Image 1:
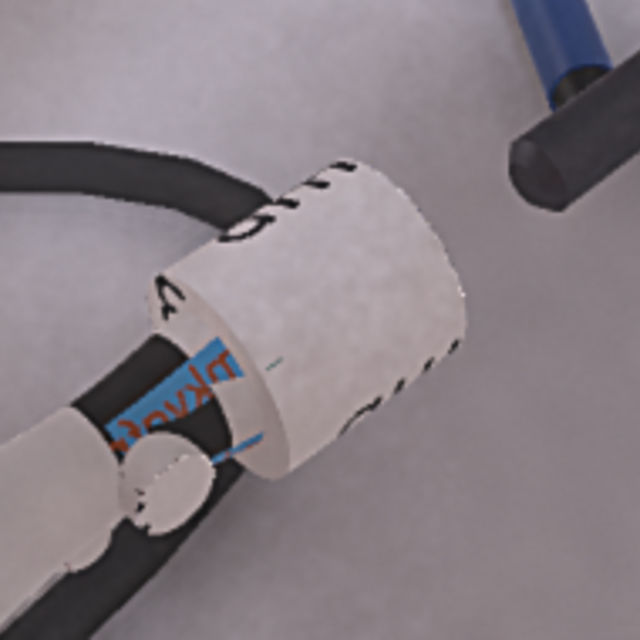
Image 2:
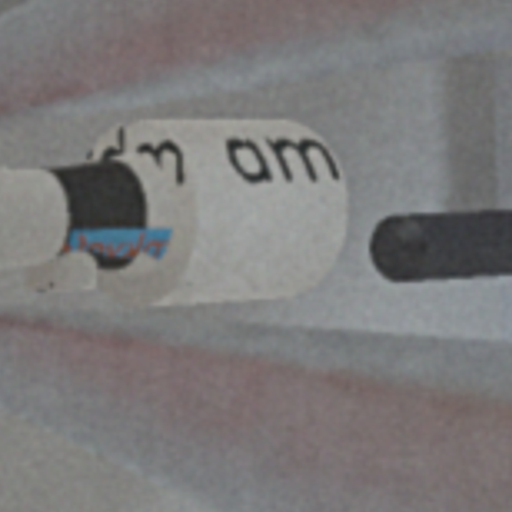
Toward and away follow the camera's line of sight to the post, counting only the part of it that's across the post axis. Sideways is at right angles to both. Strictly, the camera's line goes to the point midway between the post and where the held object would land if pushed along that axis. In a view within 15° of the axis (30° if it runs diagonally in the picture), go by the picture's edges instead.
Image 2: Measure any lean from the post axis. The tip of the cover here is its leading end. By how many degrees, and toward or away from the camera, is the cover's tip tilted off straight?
2.1 degrees, away from the camera.

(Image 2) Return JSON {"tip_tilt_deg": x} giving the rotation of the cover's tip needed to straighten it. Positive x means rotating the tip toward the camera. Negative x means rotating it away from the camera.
{"tip_tilt_deg": 2.1}

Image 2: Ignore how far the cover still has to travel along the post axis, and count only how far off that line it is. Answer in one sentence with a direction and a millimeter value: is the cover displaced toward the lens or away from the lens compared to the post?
It is displaced 3.0 mm away from the lens.

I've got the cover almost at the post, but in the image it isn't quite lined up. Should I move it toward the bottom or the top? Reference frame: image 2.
bottom

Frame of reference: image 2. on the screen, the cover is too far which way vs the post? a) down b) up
b

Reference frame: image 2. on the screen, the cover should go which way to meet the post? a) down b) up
a
